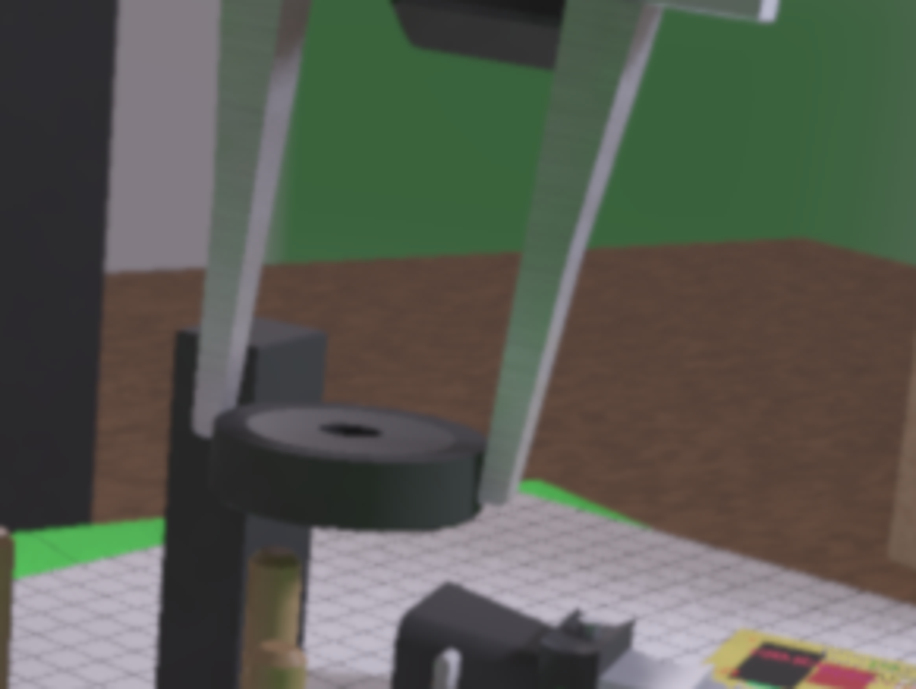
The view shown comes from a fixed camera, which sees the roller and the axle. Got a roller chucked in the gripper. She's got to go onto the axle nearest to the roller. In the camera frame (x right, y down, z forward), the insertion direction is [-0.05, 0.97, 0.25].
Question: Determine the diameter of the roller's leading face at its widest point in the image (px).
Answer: 275
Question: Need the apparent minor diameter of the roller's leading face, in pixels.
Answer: 63
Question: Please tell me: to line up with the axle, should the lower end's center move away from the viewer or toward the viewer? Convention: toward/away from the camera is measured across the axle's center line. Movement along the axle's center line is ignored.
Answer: away
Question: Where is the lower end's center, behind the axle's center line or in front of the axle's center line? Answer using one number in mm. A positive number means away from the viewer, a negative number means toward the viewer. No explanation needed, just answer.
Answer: -4
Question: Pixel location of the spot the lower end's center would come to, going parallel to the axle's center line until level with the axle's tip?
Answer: (339, 561)
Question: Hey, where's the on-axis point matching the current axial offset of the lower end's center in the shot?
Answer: (280, 488)
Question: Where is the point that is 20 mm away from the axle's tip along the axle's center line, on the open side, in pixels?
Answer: (284, 444)
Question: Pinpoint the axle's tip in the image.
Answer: (276, 550)
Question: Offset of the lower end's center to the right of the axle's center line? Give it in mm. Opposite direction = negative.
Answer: 11
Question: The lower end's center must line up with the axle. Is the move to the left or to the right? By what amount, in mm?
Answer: 11 mm left
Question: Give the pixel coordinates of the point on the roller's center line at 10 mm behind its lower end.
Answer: (349, 444)
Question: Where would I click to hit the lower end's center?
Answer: (344, 499)
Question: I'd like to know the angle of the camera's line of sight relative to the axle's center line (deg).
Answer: 73
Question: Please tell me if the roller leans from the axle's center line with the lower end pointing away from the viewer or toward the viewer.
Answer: toward
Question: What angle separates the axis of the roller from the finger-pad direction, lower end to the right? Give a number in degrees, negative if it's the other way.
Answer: 5
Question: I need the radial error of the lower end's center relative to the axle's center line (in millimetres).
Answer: 12
